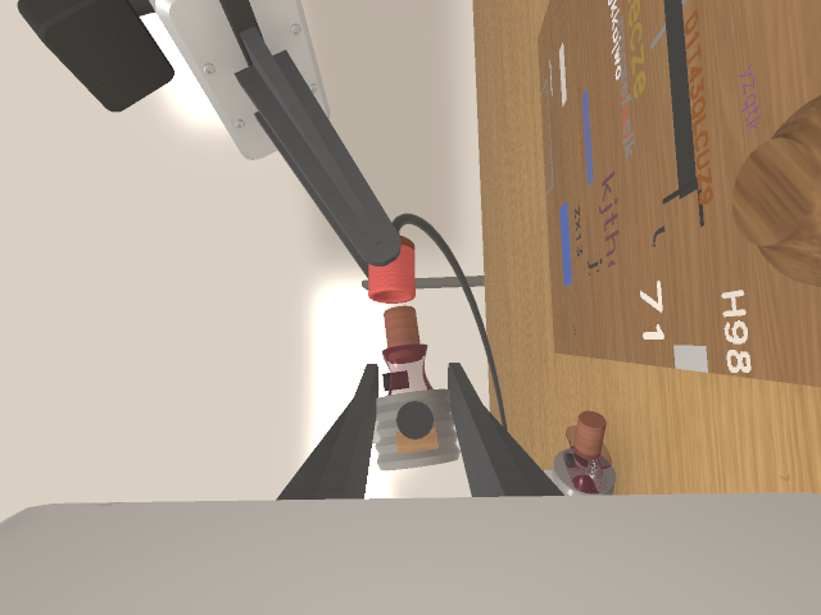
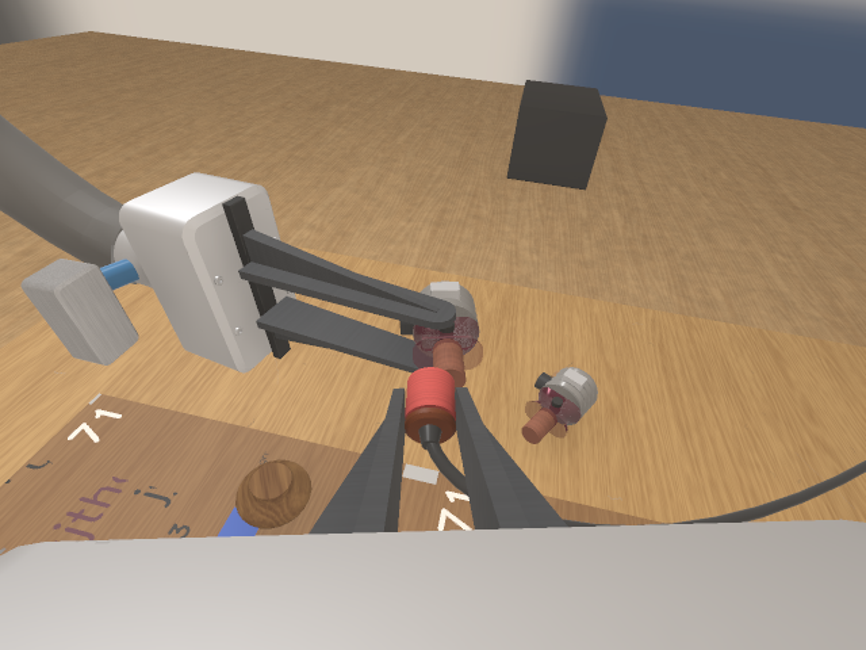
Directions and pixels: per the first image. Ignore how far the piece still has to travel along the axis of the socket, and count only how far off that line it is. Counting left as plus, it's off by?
-3.1 mm
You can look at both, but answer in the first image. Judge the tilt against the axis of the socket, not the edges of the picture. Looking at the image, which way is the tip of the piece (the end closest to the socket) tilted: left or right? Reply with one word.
left
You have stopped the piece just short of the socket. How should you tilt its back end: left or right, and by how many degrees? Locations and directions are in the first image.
Left, 6.8°
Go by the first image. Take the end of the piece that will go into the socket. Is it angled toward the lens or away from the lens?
Away from the lens
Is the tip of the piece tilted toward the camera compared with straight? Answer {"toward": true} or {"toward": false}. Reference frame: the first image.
{"toward": false}
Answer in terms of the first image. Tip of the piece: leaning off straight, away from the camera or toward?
Away
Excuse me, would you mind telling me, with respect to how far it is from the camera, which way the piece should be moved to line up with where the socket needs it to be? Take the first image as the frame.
Nearer the camera
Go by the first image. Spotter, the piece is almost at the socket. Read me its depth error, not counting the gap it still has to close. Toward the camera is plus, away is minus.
-7.7 mm
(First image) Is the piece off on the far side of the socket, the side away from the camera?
Yes
